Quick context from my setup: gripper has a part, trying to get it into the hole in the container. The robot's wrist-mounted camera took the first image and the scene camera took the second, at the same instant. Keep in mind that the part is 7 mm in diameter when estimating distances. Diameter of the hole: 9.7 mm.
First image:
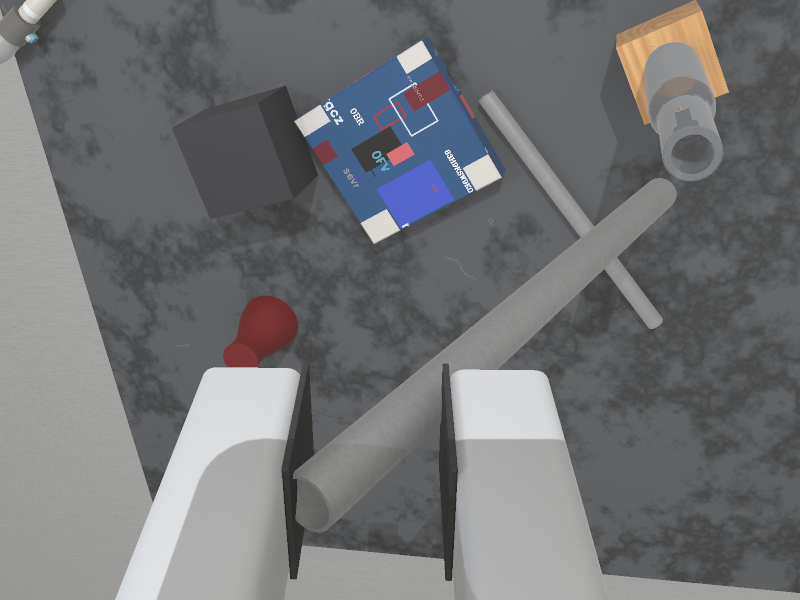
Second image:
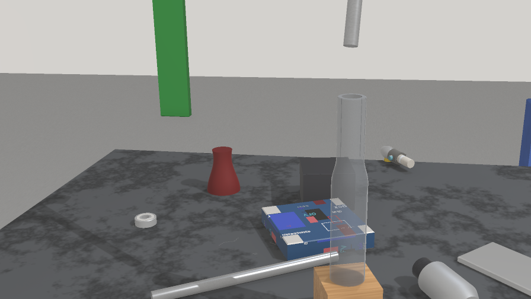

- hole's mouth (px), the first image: (692,154)
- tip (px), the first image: (660,193)
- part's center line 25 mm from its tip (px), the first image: (619,229)
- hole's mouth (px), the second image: (351,96)
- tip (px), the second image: (350,46)
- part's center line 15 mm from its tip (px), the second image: (353,14)
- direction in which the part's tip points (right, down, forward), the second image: [-0.10, 0.99, -0.02]
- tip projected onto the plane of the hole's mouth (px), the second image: (349,92)
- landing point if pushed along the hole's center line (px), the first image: (656,162)

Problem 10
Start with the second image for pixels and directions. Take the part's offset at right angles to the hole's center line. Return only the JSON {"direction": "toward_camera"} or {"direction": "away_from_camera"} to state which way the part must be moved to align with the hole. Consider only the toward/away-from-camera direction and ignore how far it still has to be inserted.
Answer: {"direction": "toward_camera"}

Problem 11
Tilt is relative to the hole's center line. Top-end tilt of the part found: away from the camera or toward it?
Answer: The top end is tilted 19° away from the camera.

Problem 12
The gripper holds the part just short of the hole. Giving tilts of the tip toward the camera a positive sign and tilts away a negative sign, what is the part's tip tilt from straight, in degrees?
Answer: +19°

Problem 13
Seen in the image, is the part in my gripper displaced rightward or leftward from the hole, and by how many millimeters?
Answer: Leftward, 1 mm

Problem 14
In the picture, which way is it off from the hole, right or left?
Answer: left

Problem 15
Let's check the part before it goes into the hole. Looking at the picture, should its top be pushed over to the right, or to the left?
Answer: Left
